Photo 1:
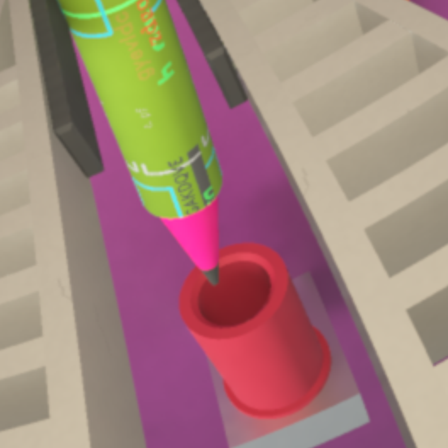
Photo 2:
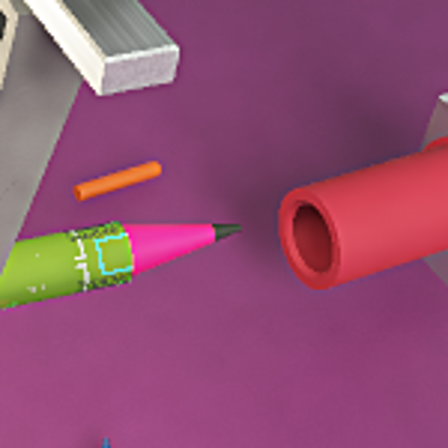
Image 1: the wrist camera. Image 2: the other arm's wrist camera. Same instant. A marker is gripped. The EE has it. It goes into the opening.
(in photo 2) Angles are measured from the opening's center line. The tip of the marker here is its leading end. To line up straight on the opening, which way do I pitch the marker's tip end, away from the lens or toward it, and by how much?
Away from the lens, 5°
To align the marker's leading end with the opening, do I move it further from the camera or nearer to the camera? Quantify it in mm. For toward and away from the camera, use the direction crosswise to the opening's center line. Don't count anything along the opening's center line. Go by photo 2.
further, 10 mm
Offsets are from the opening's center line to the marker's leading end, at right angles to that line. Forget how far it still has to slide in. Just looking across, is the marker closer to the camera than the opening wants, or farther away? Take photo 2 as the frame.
closer
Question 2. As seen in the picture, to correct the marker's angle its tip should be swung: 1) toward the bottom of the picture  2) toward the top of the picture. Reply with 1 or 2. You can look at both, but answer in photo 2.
2
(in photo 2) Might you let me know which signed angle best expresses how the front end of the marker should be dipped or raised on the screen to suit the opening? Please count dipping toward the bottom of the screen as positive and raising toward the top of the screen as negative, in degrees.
-5°
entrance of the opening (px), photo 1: (232, 289)
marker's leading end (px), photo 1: (215, 282)
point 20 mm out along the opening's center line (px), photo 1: (207, 245)
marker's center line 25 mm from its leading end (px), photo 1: (189, 206)
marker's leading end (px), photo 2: (239, 227)
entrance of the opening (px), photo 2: (308, 239)
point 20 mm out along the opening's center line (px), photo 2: (241, 260)
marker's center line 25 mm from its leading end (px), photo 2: (144, 247)
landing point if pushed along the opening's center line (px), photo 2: (320, 202)
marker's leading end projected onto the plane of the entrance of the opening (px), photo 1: (244, 332)
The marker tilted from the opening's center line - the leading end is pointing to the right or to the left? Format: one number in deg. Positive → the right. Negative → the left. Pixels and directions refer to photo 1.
-7
